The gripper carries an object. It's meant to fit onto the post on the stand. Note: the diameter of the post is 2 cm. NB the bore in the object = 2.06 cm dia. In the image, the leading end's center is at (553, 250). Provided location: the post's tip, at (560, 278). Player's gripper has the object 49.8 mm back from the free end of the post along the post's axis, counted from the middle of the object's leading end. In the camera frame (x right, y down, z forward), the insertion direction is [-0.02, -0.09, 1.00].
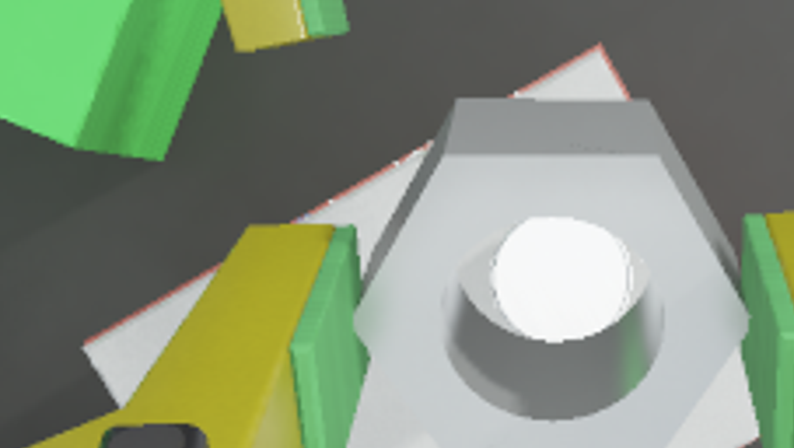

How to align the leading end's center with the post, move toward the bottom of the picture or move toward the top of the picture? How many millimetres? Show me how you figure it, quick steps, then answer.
Leading end at (553, 250), post at (560, 278)
Gap along the axis ≈ 49.8 mm
Pushed straight on, it lands at (559, 243)
Its miss has a component of 35.2 px toward the top of the picture
Scale that way ≈ 7.28 px/mm
Offset = 35.2 / 7.28 = 4.8 mm
Answer: Down, 4.8 mm

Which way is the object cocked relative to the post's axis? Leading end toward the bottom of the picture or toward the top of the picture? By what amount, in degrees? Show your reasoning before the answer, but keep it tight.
Leading end at (553, 250)
10 mm back along its center line: (552, 291)
If it were straight, that would be at (552, 252)
The difference has a component of 38.7 px toward the bottom of the picture
At about 10.49 px/mm, that's 38.7 / 10.49 = 3.7 mm
Its rear end leans asin(3.7 / 10) = 22° that way, so its leading end points toward the top of the picture
Answer: Up, 22°

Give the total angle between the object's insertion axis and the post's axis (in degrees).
22°
